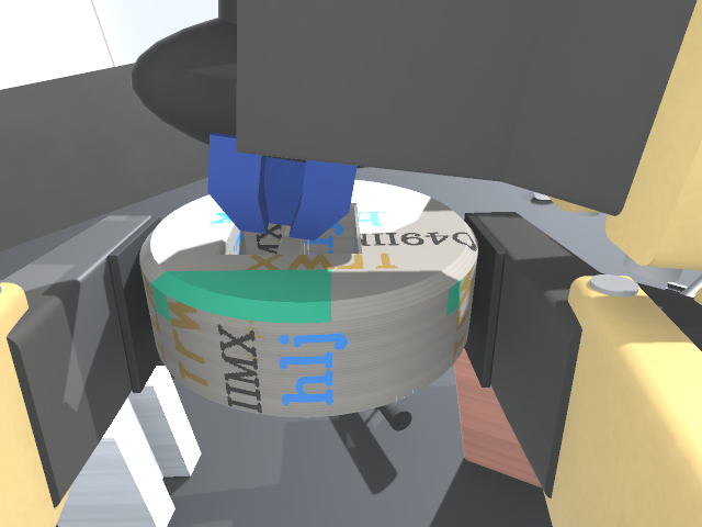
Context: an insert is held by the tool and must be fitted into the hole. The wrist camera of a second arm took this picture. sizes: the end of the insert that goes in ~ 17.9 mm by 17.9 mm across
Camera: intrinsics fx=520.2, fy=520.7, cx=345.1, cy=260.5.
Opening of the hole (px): (294, 226)
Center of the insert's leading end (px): (280, 220)
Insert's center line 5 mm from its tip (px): (284, 188)
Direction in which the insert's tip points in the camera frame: [-0.16, 0.87, 0.47]
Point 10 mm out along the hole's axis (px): (290, 163)
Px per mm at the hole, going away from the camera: 2.4
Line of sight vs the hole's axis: 68°
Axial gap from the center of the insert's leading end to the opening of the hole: 3 mm
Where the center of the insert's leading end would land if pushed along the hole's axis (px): (282, 237)
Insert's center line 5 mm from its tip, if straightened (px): (278, 187)
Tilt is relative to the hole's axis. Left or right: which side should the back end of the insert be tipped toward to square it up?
Left
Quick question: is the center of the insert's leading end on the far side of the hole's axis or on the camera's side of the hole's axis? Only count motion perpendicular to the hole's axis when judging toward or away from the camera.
Camera's side
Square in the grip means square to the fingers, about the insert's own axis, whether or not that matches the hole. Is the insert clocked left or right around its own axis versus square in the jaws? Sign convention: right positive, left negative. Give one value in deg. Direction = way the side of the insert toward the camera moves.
0
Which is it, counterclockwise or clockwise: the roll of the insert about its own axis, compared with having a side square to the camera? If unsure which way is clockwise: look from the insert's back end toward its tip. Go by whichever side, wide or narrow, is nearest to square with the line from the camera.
Clockwise
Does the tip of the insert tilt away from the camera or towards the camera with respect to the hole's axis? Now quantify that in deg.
Away, 4°
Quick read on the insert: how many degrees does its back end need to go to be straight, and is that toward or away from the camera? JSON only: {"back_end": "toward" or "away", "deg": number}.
{"back_end": "away", "deg": 4}
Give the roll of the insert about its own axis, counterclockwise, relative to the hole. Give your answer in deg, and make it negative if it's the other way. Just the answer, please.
0
